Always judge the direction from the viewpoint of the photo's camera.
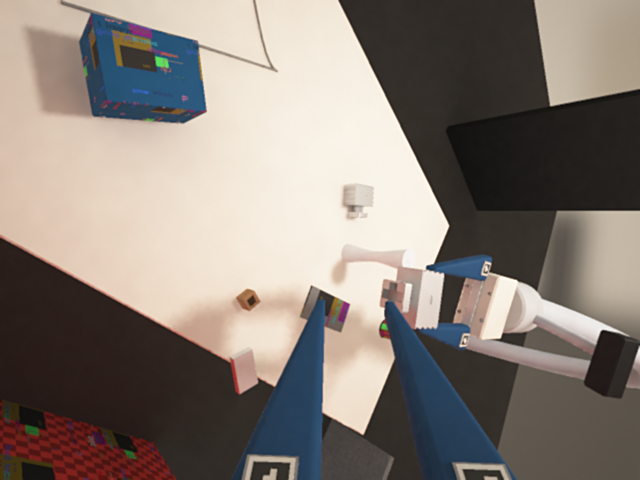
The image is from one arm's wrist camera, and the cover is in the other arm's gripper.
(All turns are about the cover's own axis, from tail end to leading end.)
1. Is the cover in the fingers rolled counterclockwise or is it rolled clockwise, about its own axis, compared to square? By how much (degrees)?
9.1° counterclockwise
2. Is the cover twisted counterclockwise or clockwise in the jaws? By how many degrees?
9.1° counterclockwise
